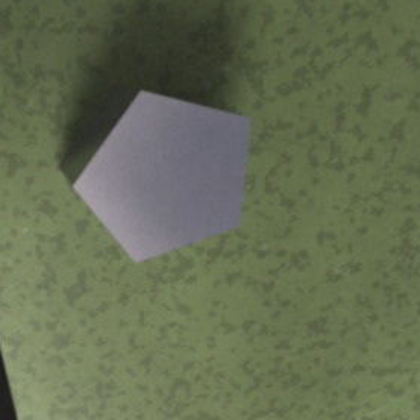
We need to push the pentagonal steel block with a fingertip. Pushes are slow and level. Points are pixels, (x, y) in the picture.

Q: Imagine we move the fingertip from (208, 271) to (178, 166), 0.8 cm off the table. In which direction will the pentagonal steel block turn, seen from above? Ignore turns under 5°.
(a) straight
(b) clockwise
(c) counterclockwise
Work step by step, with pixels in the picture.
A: In the picture, it goes mostly up.
The center of mass is at (151, 169). Projected to the push's height, it's at (147, 166).
The push's line passes right of the center of mass.
Pushing up, right of the center of mass, turns it counterclockwise.
Answer: c
